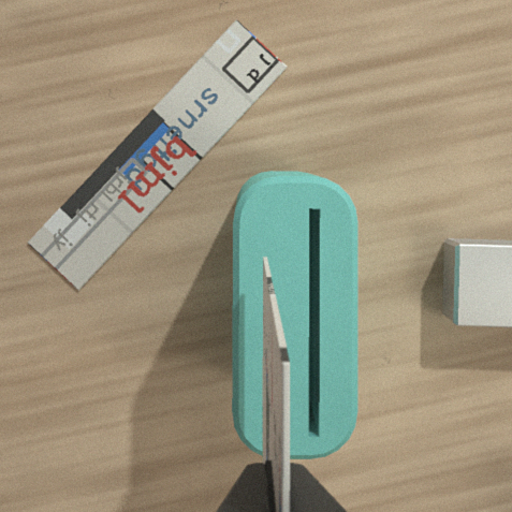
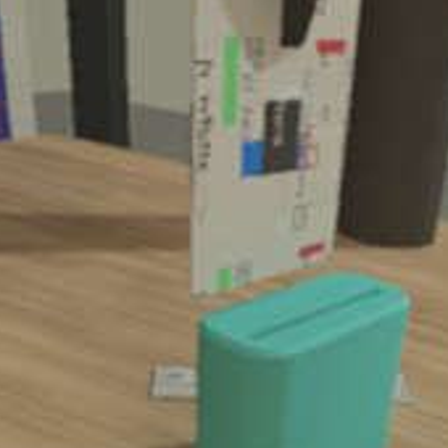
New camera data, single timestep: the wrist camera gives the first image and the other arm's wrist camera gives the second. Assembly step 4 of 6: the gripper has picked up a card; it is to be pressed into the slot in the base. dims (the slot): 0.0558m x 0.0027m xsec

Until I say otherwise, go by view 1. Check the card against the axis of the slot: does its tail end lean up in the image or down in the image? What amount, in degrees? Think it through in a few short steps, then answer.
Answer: Tip at [264, 373]
50 mm back along its center line: [272, 464]
If it were straight, that would be at [272, 464]
The difference has a component of 0.0 px up in the image
At about 6.14 px/mm, that's 0.0 / 6.14 = 0.0 mm
Its tail end leans asin(0.0 / 50) = 0° that way
=> 0 degrees

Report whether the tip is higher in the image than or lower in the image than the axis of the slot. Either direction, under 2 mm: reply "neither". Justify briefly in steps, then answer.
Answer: Tip at [264, 373], slot at [314, 322]
Gap along the axis ≈ 8.2 mm
Pushed straight in, it lands at [263, 362]
Its miss has a component of 40.3 px down in the image
Scale that way ≈ 4.1 px/mm
Offset = 40.3 / 4.1 = 9.8 mm
=> Lower
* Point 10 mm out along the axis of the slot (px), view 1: [318, 332]
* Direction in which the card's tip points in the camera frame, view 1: [-0.01, 0.02, 1.00]
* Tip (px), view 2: [266, 277]
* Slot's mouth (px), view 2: [322, 311]
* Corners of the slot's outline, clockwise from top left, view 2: [247, 336], [377, 288], [384, 290], [255, 340]
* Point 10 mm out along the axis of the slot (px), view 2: [326, 277]
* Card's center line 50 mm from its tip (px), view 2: [279, 76]
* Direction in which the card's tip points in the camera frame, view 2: [-0.10, 0.87, 0.48]
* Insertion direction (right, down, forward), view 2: [-0.10, 0.87, 0.48]
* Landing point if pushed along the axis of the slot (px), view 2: [264, 305]
